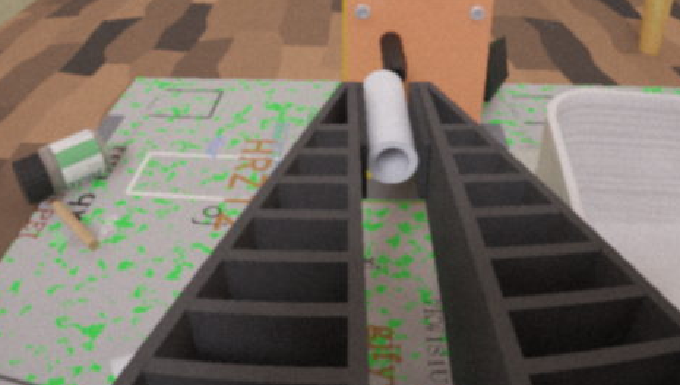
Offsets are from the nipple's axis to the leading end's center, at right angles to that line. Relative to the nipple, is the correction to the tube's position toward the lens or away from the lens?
Toward the lens
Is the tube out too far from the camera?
Yes
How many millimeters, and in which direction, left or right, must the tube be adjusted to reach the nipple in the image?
4.6 mm, right
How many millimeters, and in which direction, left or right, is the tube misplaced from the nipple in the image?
4.6 mm, left
